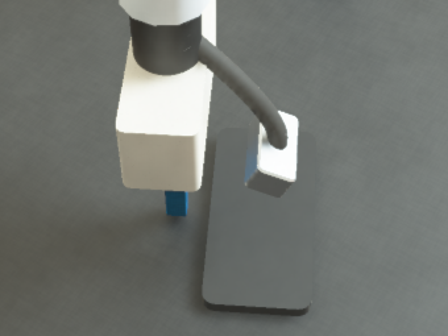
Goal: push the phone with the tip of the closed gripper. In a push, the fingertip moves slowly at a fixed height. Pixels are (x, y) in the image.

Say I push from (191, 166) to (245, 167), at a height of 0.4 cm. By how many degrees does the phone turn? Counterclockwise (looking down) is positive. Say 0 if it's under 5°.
-16
